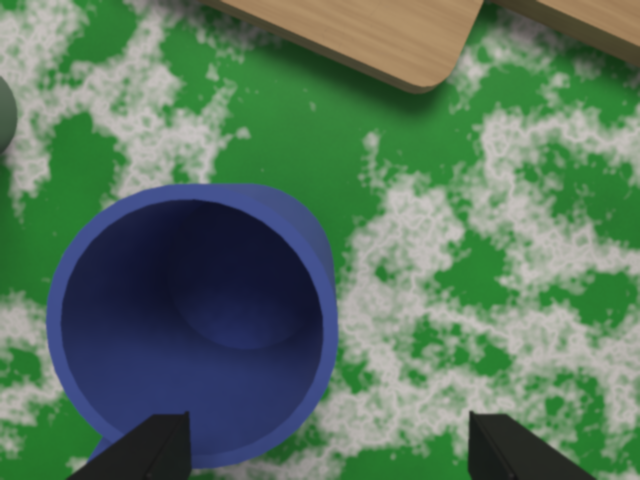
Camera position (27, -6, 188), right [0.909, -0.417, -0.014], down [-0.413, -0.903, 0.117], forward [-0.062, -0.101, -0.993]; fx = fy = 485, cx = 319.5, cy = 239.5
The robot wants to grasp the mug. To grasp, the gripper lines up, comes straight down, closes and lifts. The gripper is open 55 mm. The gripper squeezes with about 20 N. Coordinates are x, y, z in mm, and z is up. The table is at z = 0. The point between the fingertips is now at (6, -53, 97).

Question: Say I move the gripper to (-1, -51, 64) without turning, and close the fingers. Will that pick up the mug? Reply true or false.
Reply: true
